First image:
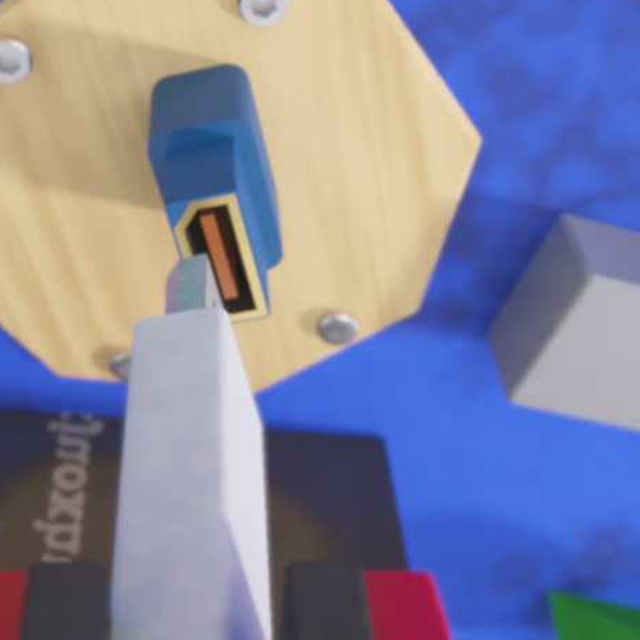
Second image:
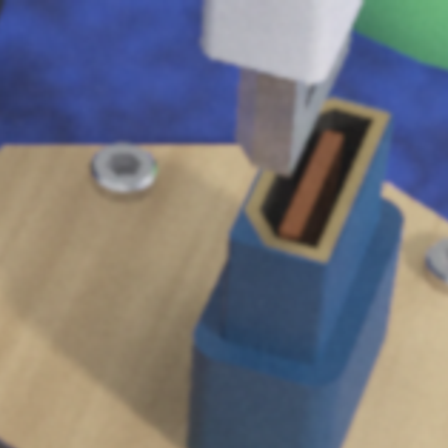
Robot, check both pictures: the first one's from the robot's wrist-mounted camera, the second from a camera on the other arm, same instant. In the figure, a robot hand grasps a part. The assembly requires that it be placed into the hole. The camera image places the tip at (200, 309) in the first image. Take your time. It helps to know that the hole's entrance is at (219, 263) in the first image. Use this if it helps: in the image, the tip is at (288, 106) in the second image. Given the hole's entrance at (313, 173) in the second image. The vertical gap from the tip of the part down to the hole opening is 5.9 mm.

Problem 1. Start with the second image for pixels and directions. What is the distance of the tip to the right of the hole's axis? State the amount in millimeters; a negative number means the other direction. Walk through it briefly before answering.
Tip at (288, 106), hole at (313, 173)
Gap along the axis ≈ 5.9 mm
Pushed straight in, it lands at (281, 171)
Its miss has a component of 31.4 px to the left
Scale that way ≈ 14.01 px/mm
Offset = 31.4 / 14.01 = 2.2 mm
So: -2.2

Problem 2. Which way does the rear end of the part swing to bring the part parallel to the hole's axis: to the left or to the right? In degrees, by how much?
1° right
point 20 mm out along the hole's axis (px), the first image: (223, 407)
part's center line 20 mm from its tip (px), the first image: (198, 468)
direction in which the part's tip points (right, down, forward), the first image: [0.01, -0.60, 0.80]
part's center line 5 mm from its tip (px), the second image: (293, 47)
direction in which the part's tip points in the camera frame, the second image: [-0.08, 0.56, 0.82]
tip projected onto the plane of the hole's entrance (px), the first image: (200, 271)

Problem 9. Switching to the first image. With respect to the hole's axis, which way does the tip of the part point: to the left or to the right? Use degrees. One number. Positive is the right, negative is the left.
1

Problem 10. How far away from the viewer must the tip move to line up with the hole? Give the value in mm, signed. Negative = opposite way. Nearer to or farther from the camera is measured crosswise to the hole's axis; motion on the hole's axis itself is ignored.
-1.1

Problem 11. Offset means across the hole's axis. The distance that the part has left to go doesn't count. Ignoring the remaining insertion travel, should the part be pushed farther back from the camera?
No.
